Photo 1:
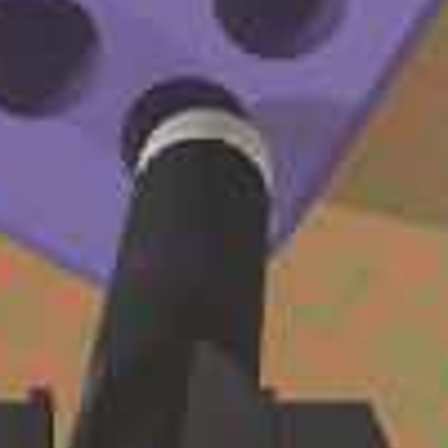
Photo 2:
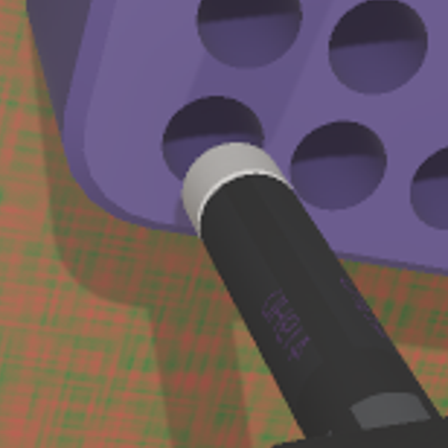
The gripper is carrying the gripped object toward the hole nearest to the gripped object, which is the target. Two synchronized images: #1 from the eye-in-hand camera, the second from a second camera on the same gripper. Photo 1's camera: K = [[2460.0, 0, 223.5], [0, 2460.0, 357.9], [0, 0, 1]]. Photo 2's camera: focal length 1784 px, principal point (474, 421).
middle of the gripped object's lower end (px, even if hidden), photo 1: (205, 170)
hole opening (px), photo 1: (187, 141)
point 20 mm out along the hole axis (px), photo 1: (190, 225)
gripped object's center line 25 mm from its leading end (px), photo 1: (191, 266)
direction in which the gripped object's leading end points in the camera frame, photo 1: [0.03, -0.34, 0.94]
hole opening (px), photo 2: (213, 143)
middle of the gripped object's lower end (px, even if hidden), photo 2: (230, 186)
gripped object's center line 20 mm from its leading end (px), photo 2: (278, 268)
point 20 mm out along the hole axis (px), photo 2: (250, 233)
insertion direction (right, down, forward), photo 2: [-0.30, -0.57, 0.76]
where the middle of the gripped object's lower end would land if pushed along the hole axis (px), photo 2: (217, 154)
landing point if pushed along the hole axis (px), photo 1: (204, 141)
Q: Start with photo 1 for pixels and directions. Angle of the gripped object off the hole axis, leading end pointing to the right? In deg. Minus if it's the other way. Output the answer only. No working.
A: 3
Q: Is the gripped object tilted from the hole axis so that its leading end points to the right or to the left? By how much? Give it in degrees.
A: right, 3°
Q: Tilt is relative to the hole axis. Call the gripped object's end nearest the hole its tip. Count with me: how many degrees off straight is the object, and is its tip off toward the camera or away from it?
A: 4 degrees, away from the camera.
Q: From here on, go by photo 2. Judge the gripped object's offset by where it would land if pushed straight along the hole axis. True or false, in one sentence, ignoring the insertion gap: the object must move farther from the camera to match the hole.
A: False, it must not move farther from the camera.
